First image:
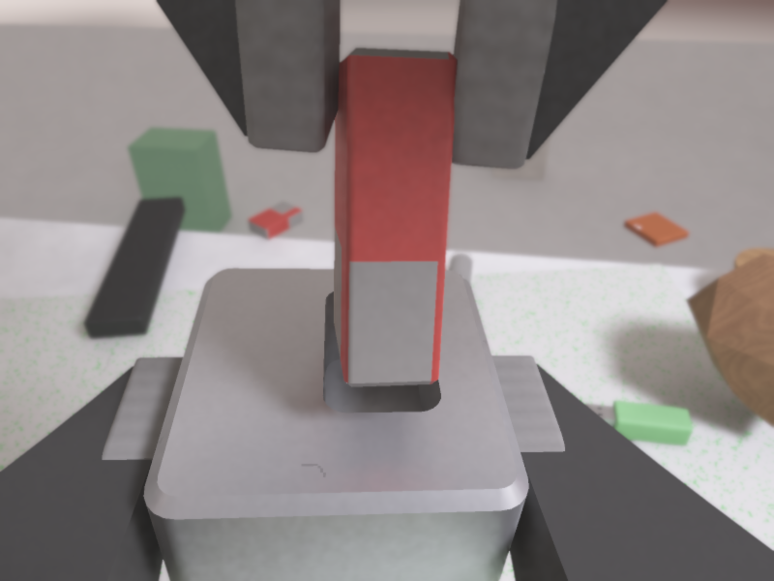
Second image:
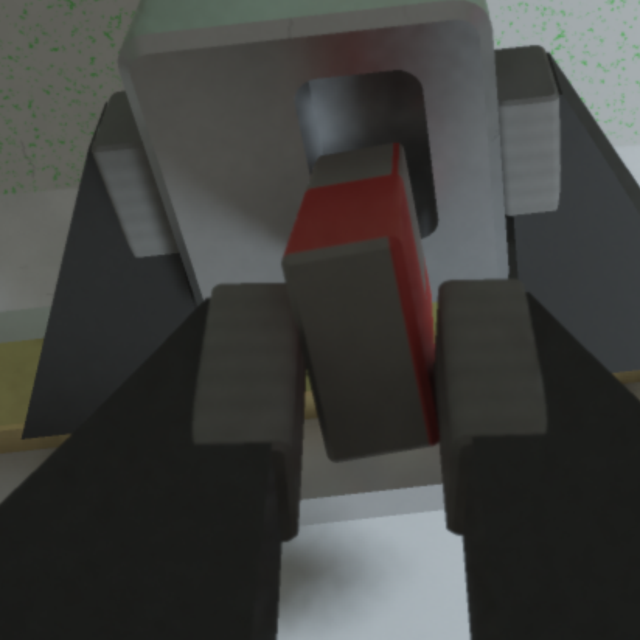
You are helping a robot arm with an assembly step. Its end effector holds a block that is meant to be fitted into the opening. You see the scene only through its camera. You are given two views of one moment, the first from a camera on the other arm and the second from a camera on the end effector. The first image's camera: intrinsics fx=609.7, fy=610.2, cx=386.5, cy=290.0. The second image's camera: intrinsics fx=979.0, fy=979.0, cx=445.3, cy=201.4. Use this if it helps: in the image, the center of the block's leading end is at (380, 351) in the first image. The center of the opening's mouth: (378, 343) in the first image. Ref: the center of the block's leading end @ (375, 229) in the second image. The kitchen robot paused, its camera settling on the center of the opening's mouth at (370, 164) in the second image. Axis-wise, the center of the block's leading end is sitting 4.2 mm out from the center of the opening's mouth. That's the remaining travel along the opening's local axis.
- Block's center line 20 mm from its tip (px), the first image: (385, 182)
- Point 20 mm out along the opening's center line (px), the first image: (386, 209)
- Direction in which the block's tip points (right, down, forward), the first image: [-0.03, 0.96, 0.29]
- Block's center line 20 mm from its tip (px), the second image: (368, 296)
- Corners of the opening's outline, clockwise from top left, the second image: (289, 81), (420, 67), (440, 237), (326, 250)
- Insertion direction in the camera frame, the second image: [-0.07, -0.61, 0.79]
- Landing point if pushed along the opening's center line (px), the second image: (374, 207)
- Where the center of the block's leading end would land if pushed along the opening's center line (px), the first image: (378, 377)
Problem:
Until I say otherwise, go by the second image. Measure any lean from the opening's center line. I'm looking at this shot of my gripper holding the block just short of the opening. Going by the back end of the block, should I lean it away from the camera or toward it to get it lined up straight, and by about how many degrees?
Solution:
Away from the camera, 20°
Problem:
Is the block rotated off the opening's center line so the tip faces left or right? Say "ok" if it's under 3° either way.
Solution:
ok
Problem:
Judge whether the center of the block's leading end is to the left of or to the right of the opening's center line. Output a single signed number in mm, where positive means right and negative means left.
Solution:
+0.5
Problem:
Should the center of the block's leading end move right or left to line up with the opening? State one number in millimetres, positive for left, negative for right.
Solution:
+0.5
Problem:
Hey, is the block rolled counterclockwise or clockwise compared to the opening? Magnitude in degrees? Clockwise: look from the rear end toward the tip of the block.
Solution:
4° counterclockwise
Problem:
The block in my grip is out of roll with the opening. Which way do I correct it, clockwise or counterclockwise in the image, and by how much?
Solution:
Clockwise, by 4°.
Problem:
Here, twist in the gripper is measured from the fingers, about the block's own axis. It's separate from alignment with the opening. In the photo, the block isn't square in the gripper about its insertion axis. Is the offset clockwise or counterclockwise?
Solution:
Counterclockwise
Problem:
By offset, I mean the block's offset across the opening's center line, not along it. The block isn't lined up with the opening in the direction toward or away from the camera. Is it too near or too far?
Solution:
Too far
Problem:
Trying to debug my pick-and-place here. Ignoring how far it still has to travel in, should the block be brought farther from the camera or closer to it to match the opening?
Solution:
Closer
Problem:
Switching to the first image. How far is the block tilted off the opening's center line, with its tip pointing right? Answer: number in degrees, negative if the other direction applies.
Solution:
+2
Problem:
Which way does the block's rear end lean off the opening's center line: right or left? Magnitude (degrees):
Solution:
2° left
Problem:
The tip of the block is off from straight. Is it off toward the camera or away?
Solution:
toward
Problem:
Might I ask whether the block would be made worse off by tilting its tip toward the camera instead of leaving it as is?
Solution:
Yes
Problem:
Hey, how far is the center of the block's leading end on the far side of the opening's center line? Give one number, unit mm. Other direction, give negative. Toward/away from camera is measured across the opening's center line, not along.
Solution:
-6.2
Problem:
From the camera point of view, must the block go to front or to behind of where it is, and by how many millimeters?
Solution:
To behind, 6.2 mm
